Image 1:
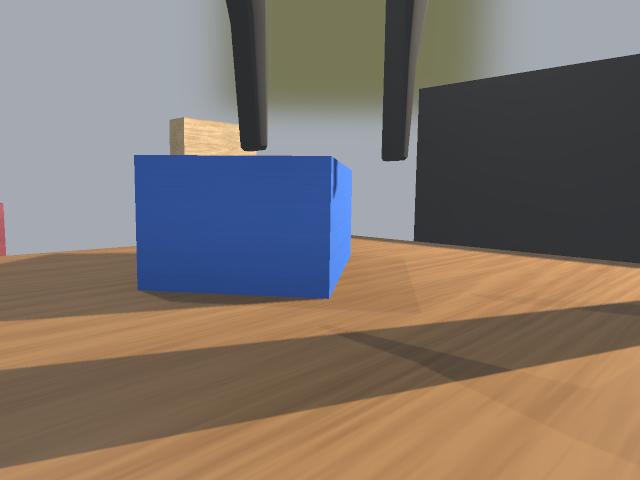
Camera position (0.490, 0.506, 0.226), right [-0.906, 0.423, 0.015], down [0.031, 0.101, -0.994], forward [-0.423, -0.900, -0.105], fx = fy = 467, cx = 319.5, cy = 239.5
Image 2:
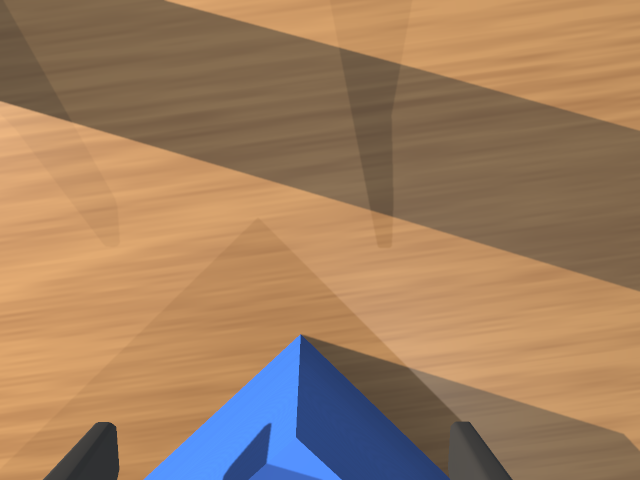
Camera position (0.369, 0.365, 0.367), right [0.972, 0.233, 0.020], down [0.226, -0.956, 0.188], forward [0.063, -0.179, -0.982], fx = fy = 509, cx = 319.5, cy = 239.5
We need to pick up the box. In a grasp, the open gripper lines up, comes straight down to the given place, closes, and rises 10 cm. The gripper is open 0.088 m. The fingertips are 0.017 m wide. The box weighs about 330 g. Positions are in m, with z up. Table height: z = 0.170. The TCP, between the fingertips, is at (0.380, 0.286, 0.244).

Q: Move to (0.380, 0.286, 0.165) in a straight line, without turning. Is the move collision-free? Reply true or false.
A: false
